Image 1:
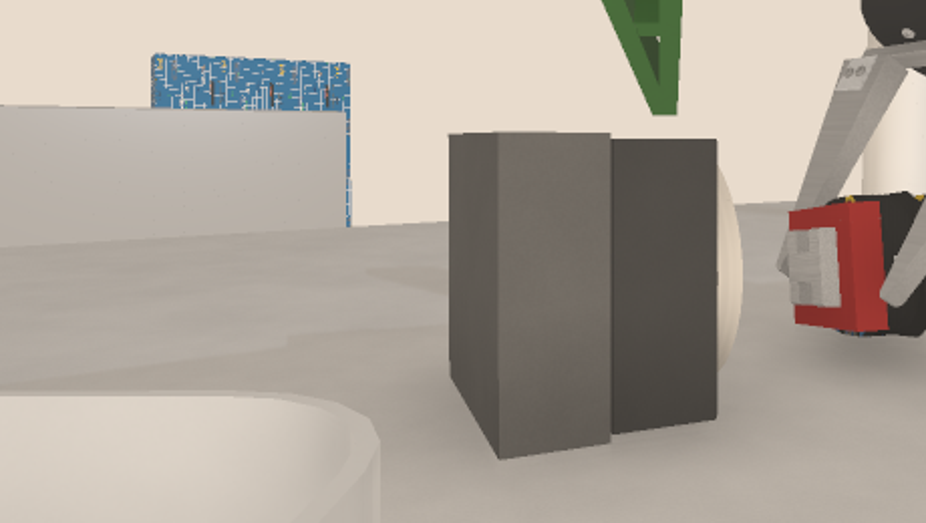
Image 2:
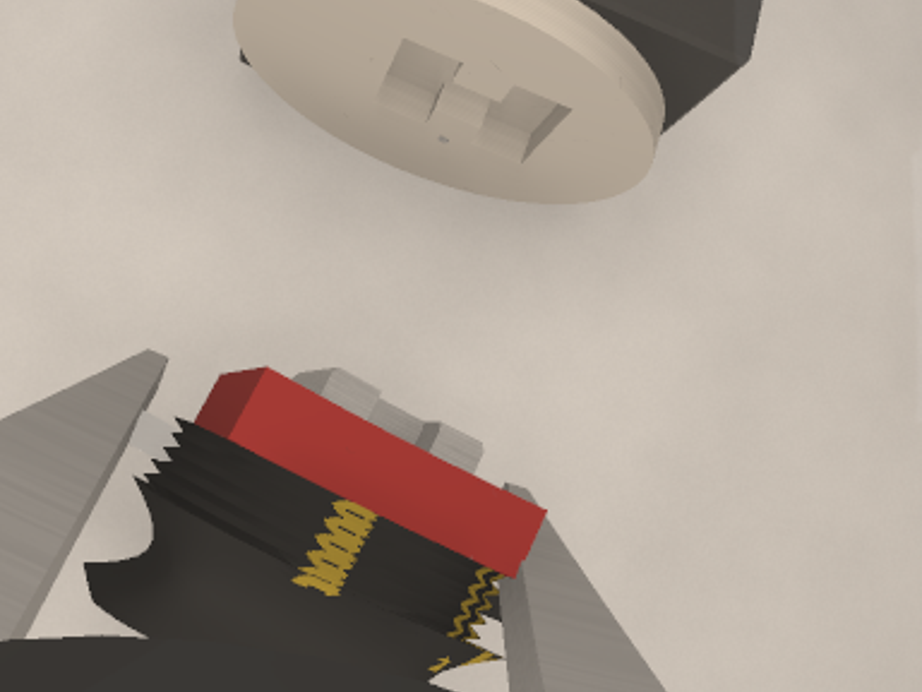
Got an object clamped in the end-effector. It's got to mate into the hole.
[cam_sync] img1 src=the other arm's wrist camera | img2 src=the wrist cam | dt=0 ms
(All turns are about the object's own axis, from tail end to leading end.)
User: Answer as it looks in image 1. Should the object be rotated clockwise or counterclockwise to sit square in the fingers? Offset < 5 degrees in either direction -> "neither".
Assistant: clockwise
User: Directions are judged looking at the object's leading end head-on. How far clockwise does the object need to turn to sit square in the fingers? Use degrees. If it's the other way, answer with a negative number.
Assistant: 9
